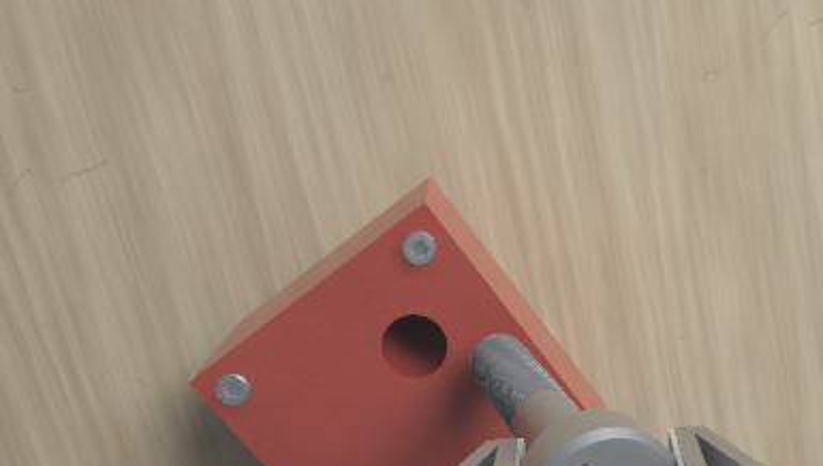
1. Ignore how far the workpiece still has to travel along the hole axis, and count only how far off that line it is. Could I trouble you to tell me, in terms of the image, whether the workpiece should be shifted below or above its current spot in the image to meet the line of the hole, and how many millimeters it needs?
Above, 1 mm

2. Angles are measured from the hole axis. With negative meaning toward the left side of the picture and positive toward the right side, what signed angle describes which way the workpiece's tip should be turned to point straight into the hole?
+10°

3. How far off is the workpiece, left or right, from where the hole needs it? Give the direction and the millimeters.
14 mm right

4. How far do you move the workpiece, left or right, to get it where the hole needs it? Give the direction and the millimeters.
14 mm left

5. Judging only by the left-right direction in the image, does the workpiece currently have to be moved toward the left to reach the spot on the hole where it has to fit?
Yes
